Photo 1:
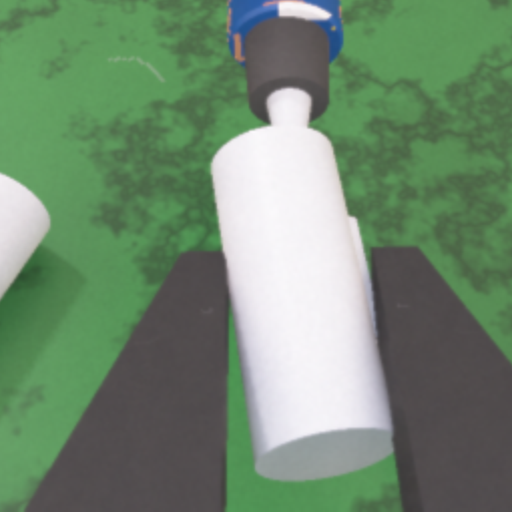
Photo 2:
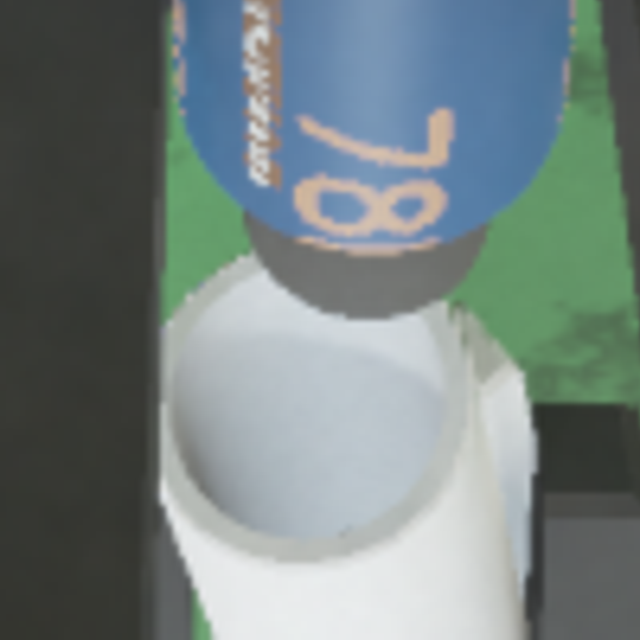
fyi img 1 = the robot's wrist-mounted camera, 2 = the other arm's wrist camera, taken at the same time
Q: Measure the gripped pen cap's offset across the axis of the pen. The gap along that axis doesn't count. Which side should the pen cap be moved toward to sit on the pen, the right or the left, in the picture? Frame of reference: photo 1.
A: right
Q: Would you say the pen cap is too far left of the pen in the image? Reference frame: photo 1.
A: Yes
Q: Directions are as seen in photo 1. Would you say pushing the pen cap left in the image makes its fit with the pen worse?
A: Yes
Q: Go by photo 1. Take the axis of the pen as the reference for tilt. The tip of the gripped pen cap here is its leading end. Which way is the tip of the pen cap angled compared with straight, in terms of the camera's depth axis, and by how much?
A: Toward the camera, 3°
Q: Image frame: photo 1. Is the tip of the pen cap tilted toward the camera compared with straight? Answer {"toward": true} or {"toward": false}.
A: {"toward": true}
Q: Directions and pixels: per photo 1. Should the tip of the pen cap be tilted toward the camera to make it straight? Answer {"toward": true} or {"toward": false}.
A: {"toward": false}
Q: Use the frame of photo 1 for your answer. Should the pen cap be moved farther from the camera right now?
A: Yes
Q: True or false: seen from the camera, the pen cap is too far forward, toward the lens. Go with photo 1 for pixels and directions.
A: True
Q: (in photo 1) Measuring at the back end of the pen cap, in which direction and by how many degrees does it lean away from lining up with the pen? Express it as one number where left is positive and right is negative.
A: -7°
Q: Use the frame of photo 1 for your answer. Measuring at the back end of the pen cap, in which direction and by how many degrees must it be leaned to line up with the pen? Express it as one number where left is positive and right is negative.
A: +7°
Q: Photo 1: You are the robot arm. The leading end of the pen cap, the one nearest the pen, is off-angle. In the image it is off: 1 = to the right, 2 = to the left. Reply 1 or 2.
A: 2
